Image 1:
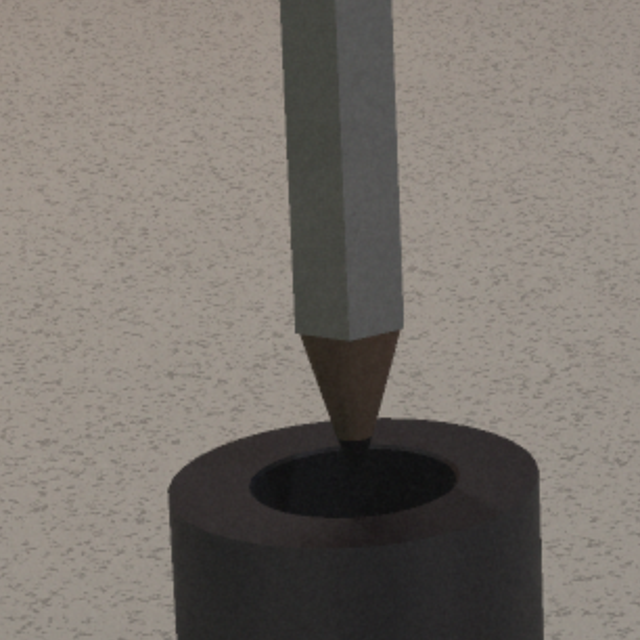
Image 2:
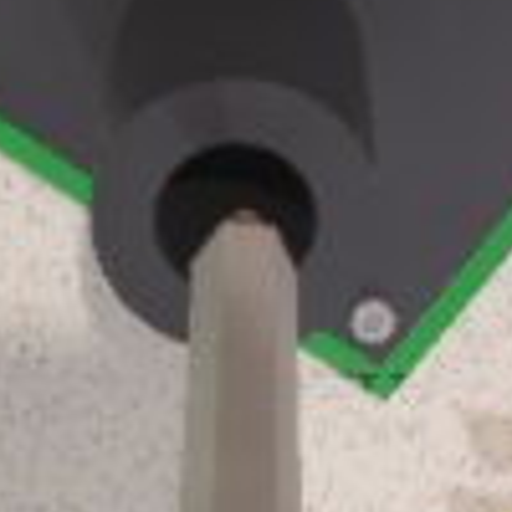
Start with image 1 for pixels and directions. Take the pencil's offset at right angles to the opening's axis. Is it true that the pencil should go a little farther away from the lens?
No

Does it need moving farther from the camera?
No.
